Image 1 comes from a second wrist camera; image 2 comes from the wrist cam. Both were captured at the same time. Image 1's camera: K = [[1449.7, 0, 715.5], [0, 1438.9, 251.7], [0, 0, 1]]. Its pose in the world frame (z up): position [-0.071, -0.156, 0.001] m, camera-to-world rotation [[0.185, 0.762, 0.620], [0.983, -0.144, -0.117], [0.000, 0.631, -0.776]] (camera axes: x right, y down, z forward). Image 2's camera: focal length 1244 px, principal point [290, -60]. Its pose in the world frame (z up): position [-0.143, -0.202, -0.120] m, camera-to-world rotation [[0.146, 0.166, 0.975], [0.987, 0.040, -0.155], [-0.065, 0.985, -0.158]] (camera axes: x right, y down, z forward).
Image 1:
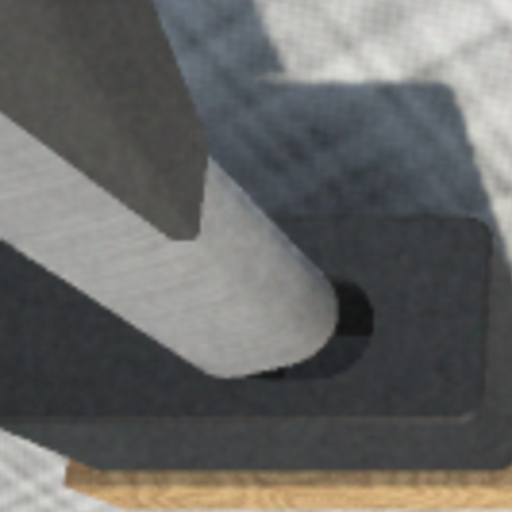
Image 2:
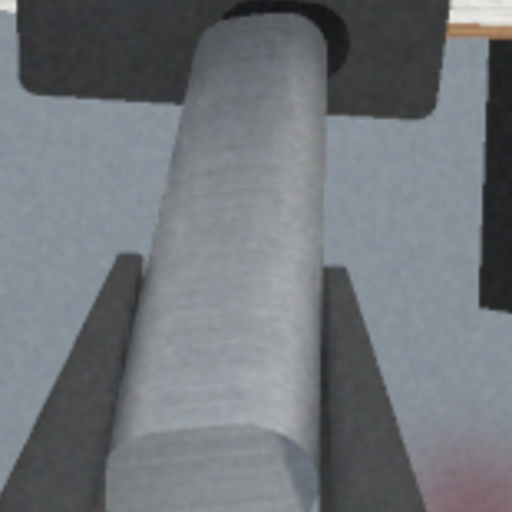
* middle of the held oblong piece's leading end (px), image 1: [259, 319]
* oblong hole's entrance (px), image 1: [294, 325]
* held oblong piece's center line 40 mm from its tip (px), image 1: [121, 205]
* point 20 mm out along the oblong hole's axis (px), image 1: [244, 278]
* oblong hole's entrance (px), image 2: [282, 41]
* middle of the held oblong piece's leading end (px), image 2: [261, 55]
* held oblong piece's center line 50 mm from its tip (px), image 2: [234, 274]
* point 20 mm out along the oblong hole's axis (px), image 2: [281, 112]
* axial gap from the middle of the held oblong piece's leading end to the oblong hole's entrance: 4.0 mm
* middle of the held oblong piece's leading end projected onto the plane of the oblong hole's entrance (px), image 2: [262, 42]
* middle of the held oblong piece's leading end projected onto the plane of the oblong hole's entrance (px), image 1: [269, 328]
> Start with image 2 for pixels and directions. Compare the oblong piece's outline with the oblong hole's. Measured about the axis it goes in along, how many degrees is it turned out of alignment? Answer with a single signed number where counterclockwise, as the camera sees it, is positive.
+14 degrees
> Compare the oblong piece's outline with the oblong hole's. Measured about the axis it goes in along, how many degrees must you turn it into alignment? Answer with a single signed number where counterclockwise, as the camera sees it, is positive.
-14 degrees
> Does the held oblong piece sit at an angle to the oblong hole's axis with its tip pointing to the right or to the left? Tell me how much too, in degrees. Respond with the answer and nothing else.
right, 2 degrees
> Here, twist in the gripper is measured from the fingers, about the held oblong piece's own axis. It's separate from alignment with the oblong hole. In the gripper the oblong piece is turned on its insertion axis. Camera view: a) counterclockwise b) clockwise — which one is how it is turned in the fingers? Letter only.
a
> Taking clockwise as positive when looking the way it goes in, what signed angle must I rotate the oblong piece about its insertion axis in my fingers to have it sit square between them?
14°
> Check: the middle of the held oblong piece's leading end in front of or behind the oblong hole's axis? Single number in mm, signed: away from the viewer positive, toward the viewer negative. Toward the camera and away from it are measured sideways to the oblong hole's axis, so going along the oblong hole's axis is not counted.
0.2
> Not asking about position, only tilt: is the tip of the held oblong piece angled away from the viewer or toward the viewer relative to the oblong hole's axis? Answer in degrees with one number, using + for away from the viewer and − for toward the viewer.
0
